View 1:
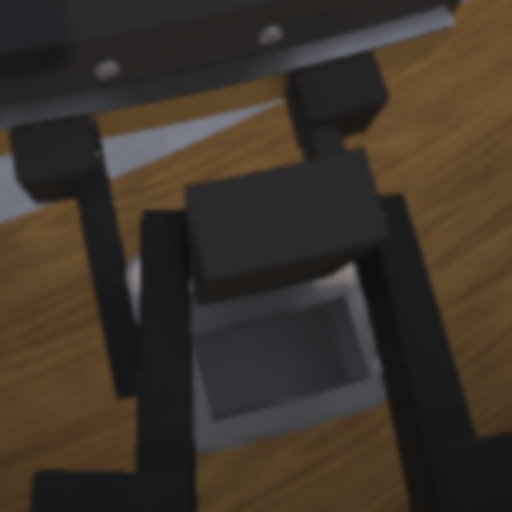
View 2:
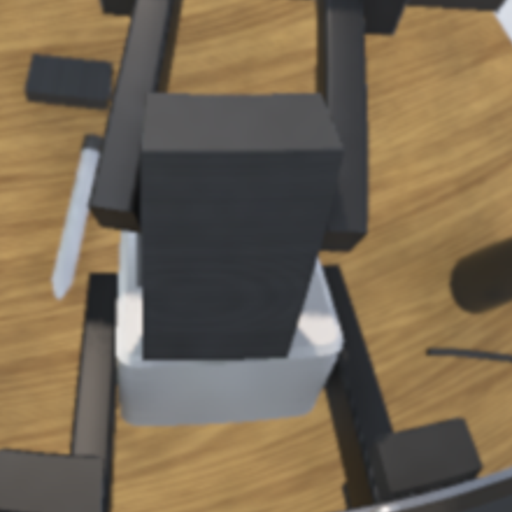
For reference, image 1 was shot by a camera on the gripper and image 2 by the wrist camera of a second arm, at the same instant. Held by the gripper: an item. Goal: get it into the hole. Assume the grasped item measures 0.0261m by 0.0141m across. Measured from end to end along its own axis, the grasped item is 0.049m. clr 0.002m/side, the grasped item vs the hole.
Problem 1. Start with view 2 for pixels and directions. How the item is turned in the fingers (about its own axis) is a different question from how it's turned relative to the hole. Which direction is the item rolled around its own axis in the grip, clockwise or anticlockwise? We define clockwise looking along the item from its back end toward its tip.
Anticlockwise
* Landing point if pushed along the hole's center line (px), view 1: (256, 259)
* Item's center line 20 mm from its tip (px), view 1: (266, 244)
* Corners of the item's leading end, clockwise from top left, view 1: (182, 238), (313, 210), (330, 277), (195, 306)
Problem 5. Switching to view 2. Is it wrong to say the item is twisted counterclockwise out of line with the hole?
Yes
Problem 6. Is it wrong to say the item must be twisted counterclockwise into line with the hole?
No
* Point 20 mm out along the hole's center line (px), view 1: (294, 356)
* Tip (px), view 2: (213, 331)
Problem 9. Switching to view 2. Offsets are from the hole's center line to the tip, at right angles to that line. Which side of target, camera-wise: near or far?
Near.
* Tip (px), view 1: (256, 259)
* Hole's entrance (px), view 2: (207, 254)
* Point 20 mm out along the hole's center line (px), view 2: (214, 185)
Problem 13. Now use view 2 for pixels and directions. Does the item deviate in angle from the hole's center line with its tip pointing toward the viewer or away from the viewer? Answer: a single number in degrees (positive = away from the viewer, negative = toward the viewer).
0
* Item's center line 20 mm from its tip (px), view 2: (223, 264)
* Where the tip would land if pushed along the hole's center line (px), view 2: (213, 331)
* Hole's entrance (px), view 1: (280, 358)
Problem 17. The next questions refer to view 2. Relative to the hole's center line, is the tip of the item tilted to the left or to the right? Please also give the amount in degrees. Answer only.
0°
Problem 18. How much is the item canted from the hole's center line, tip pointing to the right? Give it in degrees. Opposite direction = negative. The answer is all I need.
0
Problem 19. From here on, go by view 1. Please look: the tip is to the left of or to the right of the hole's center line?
Left
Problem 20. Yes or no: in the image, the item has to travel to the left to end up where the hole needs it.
No
